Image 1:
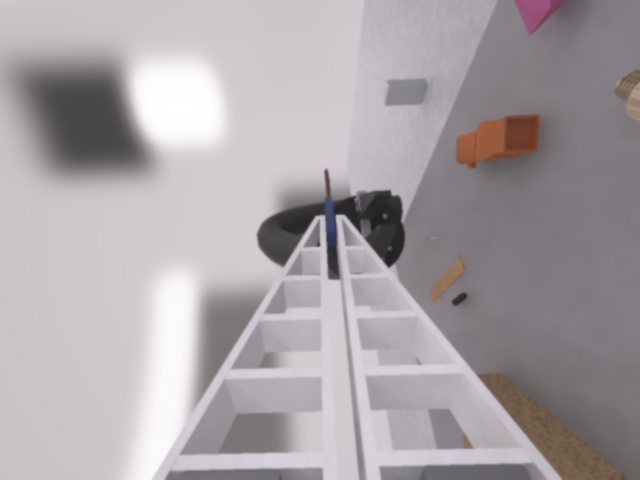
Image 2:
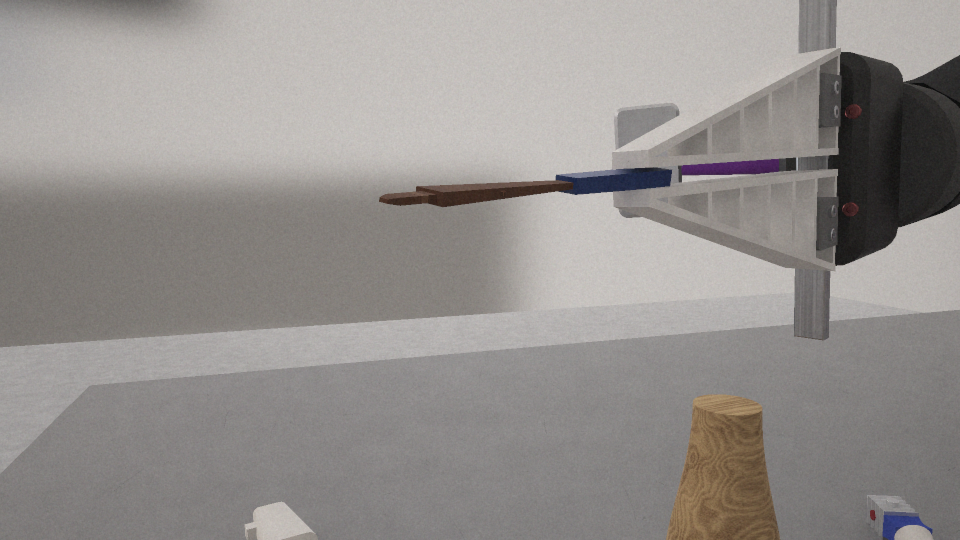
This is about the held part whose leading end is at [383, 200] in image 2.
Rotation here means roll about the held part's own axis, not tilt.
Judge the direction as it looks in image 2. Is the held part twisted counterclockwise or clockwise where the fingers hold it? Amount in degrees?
Clockwise, 9 deg
